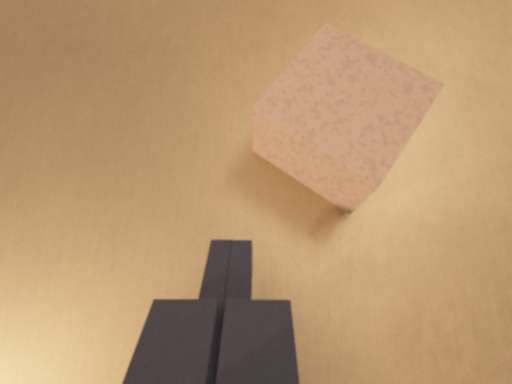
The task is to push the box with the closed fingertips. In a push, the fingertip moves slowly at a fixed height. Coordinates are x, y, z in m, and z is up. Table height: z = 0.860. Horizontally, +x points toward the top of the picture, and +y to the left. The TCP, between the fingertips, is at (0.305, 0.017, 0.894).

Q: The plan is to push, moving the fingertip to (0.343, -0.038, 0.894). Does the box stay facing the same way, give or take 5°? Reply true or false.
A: false
